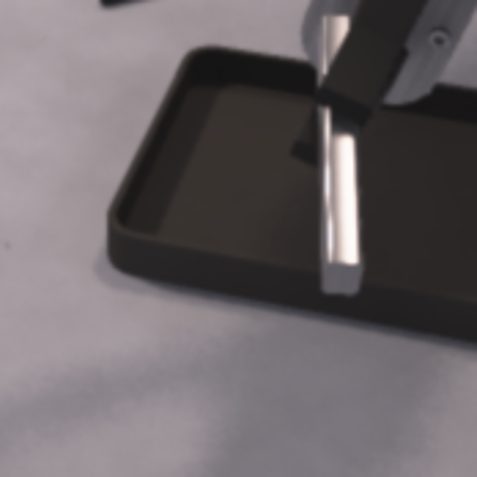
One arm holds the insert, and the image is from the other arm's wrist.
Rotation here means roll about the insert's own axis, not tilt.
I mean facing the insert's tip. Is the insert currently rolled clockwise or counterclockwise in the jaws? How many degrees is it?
Counterclockwise, 12°
